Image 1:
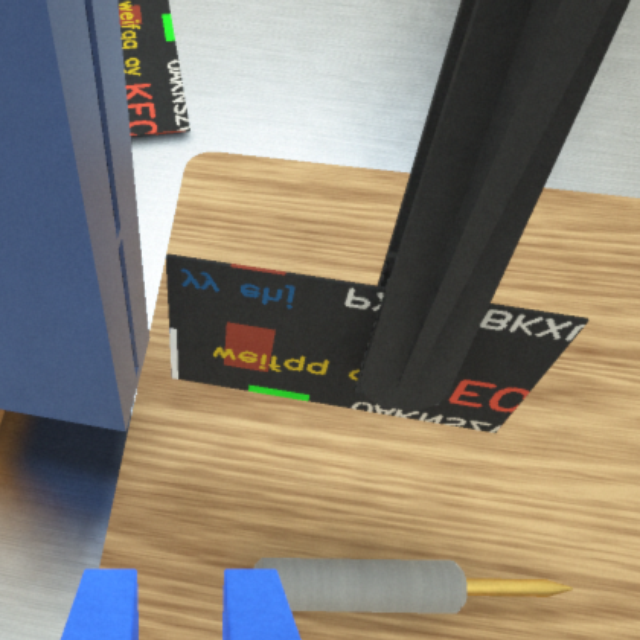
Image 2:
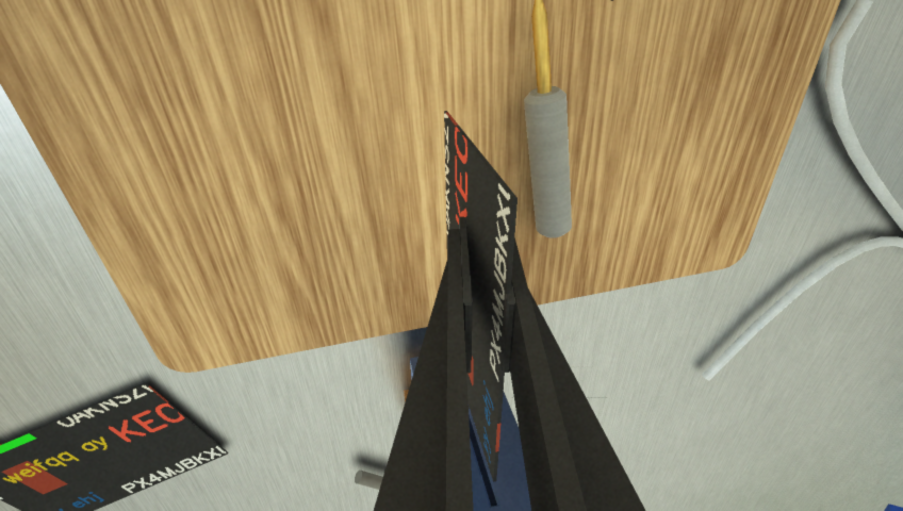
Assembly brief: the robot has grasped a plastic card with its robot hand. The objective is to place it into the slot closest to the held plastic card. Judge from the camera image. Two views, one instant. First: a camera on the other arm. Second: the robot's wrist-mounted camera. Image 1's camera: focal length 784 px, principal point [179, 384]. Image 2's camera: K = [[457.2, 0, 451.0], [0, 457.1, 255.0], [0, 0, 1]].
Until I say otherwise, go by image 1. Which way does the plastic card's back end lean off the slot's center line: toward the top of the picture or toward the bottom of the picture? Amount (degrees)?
0°

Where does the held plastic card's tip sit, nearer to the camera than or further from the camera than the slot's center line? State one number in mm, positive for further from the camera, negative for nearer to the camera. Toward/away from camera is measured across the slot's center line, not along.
0

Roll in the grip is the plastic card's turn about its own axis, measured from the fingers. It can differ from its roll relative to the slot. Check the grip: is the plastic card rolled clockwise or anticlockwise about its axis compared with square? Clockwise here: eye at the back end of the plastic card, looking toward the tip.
anticlockwise

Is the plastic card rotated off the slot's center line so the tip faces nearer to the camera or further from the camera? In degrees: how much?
0°

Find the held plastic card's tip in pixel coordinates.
[169, 323]

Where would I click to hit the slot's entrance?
[129, 316]

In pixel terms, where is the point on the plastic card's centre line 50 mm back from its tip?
[378, 357]

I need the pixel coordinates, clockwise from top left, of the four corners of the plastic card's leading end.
[166, 257], [172, 372], [171, 375], [165, 260]

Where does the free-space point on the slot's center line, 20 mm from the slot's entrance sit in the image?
[211, 329]

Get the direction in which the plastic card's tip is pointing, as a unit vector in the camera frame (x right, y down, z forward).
[-0.98, -0.17, 0.11]

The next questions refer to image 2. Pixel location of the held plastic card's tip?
[469, 403]

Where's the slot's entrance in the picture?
[469, 423]

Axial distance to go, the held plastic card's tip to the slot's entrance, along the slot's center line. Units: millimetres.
10 mm

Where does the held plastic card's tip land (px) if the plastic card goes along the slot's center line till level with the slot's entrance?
[468, 422]

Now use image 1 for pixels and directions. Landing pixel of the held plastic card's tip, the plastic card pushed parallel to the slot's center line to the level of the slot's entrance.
[129, 317]

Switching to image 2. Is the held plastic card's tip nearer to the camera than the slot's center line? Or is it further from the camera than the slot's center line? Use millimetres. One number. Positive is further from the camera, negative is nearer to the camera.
0
